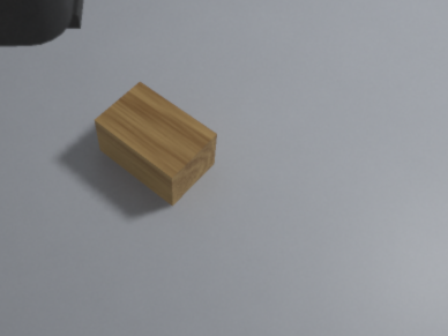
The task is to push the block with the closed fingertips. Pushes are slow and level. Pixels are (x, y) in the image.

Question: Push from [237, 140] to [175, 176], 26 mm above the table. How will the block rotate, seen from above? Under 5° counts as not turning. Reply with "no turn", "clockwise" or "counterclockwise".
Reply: clockwise
